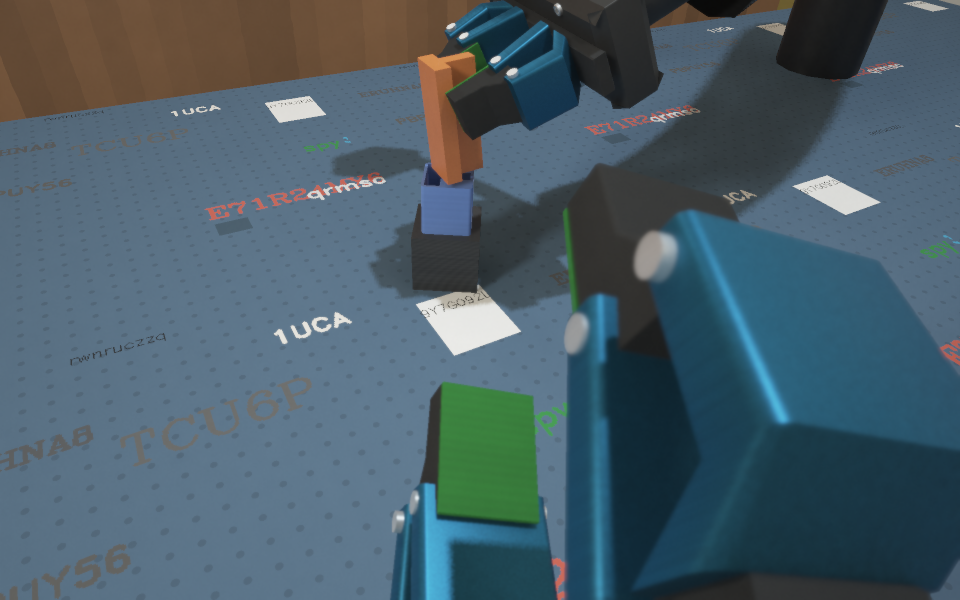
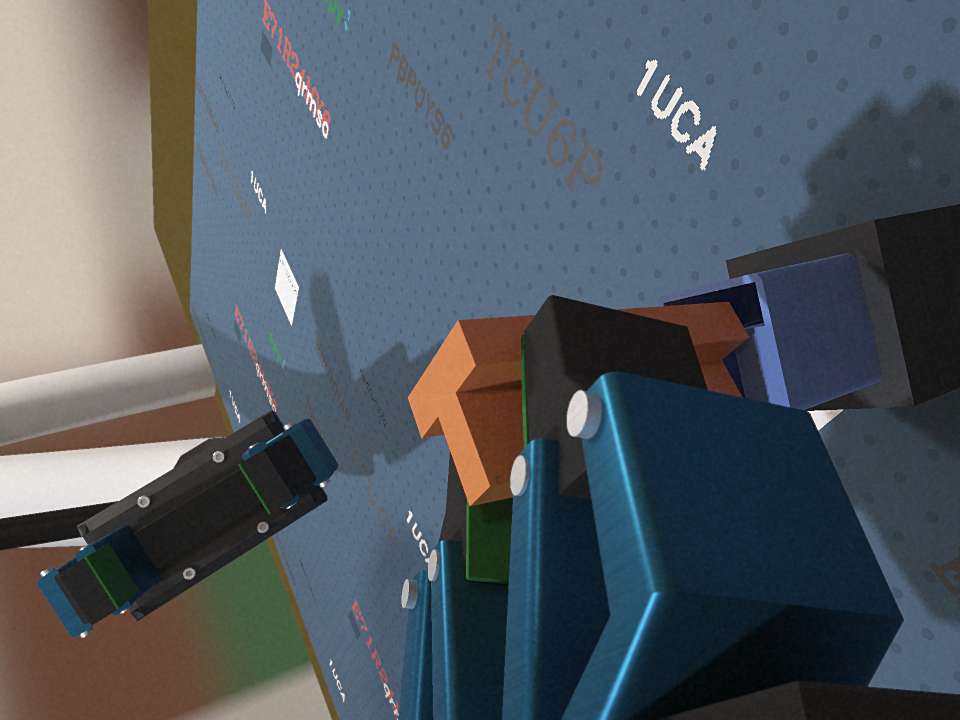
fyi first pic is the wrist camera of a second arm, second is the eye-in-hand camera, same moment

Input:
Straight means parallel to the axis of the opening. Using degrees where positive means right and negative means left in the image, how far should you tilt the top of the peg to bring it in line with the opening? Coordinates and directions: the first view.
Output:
6.5°
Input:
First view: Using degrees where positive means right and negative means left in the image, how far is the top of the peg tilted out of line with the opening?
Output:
-6.5°
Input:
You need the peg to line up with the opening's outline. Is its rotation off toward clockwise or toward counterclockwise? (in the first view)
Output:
It's off toward counterclockwise.
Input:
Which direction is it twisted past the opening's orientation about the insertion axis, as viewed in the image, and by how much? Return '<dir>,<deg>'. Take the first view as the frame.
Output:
counterclockwise,26.4
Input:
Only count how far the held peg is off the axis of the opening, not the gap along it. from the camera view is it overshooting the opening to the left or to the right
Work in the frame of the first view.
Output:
to the right
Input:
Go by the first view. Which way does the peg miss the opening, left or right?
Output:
right
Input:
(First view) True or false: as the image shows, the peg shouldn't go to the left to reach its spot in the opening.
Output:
False
